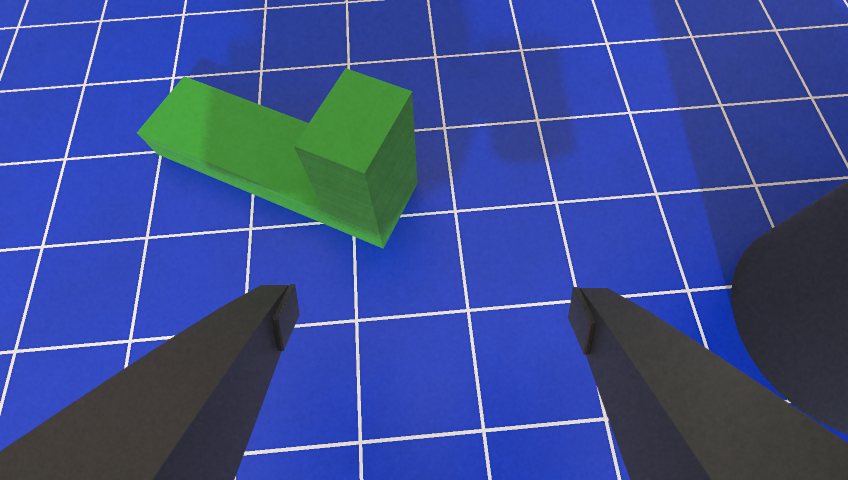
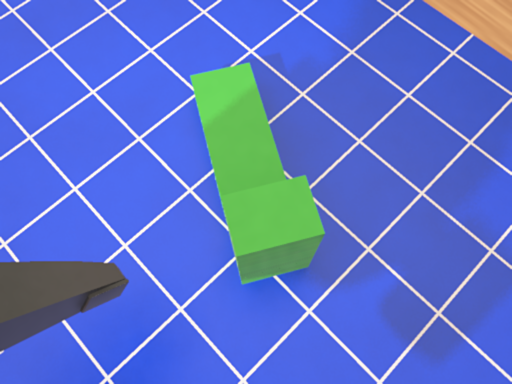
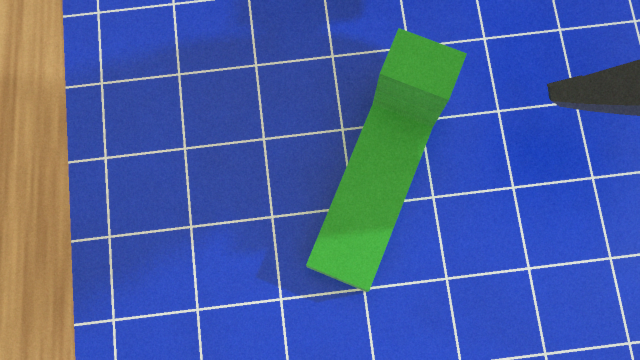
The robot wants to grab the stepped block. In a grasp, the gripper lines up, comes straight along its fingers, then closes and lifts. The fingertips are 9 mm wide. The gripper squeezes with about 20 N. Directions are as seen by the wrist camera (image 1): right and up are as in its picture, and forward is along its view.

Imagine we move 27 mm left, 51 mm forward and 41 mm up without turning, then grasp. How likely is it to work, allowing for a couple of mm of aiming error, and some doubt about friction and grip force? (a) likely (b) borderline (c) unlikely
a

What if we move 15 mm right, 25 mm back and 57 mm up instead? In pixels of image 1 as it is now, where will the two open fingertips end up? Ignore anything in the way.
(341, 22) and (689, 21)

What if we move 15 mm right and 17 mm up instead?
(359, 230) and (632, 232)

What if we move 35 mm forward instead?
(328, 285) and (536, 287)
